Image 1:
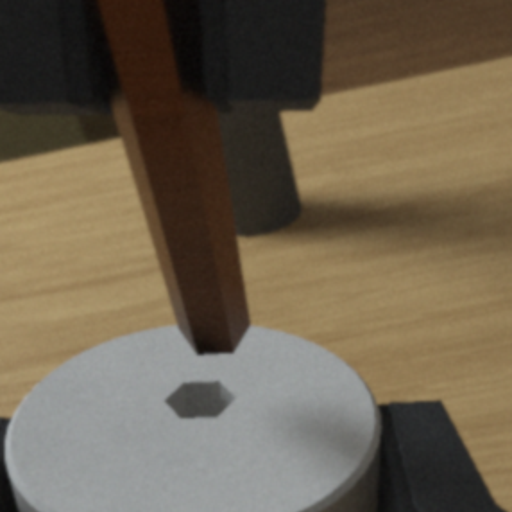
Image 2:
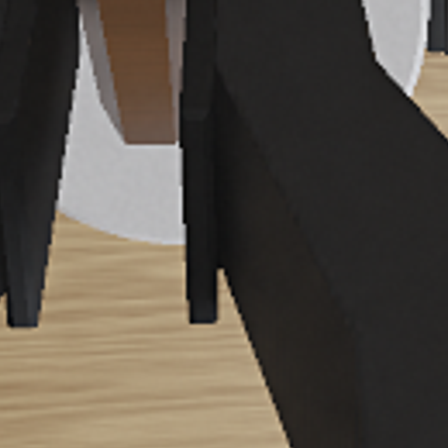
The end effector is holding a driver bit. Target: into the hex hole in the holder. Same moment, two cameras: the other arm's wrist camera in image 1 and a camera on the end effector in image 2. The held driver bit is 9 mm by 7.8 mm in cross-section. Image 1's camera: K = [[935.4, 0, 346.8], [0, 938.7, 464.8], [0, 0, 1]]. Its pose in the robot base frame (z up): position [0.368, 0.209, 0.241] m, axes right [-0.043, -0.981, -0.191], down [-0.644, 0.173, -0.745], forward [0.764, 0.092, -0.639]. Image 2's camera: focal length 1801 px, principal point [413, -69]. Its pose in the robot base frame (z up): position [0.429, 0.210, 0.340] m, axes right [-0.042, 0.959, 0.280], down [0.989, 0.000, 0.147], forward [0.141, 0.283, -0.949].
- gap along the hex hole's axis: 8 mm
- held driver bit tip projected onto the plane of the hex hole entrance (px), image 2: [157, 81]
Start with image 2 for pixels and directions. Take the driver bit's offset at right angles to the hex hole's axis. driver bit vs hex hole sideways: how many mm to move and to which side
2 mm, right
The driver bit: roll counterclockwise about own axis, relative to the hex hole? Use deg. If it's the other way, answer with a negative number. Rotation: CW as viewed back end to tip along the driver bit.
0
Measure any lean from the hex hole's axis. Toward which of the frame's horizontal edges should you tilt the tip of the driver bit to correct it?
Toward the top edge
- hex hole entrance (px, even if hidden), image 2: [182, 48]
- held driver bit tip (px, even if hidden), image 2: [151, 104]
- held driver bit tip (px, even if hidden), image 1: [215, 329]
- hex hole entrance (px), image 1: [200, 399]
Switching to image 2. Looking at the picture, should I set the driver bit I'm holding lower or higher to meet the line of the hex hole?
higher
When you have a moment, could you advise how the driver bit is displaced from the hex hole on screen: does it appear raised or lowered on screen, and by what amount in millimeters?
Lowered, 3 mm
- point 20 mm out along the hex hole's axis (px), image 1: [185, 255]
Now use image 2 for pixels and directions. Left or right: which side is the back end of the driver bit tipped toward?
Right
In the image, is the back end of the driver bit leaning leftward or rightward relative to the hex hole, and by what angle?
Rightward, 2°
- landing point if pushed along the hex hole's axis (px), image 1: [220, 384]
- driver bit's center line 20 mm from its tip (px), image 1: [192, 231]
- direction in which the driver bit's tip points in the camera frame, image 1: [-0.01, 0.37, 0.93]
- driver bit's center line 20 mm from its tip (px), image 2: [143, 42]
